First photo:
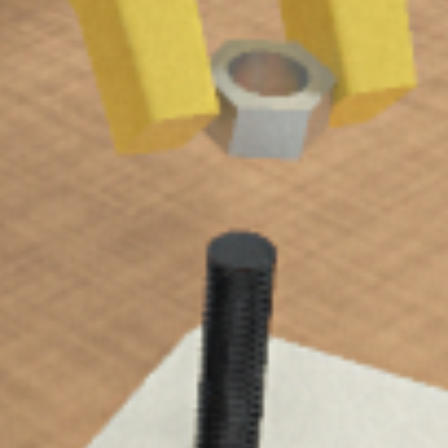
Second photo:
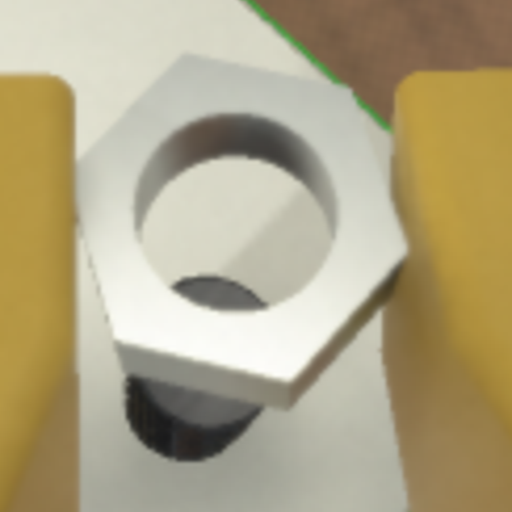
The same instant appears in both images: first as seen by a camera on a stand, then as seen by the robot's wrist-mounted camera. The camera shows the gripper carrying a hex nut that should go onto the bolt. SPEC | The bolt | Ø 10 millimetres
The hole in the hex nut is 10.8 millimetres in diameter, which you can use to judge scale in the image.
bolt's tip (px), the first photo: (242, 247)
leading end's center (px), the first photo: (257, 124)
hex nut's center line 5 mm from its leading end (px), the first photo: (263, 94)
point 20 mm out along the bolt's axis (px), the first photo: (251, 128)
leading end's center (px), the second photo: (235, 251)
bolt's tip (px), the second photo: (209, 352)
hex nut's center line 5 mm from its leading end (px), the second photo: (235, 228)
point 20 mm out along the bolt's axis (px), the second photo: (226, 318)
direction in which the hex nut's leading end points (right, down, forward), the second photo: [0.08, 0.44, 0.90]
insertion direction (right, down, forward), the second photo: [0.02, 0.33, 0.94]
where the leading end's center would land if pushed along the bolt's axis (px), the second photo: (215, 298)
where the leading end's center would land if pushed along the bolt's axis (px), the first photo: (247, 261)

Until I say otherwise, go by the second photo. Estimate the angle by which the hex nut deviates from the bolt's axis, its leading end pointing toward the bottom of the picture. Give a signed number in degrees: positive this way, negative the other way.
6.7

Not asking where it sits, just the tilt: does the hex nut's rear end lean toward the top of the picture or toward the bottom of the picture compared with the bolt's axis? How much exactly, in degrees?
up, 6.7°

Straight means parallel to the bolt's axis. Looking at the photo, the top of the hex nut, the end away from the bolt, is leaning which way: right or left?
left

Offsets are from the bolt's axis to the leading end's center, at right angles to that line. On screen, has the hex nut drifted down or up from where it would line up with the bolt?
Up

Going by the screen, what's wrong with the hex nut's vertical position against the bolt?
It's high

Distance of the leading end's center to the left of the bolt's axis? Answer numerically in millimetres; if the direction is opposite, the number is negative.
-0.5

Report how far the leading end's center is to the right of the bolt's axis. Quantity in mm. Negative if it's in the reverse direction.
0.5
